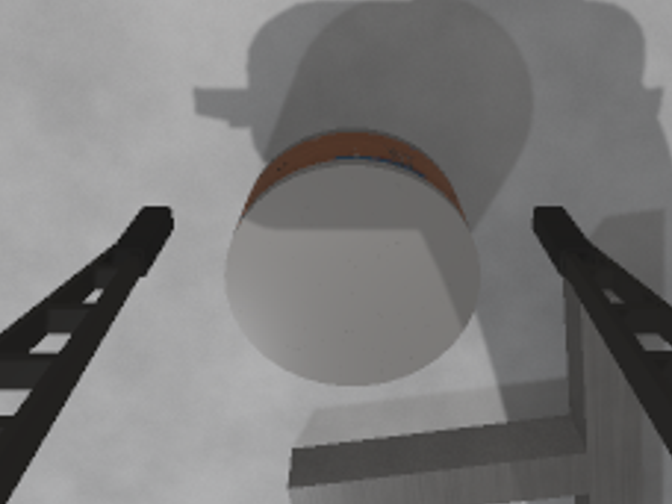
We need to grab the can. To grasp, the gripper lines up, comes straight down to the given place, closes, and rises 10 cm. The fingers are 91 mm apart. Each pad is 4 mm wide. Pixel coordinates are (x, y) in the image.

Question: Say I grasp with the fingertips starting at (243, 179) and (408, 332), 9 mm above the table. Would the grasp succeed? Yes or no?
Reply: Yes
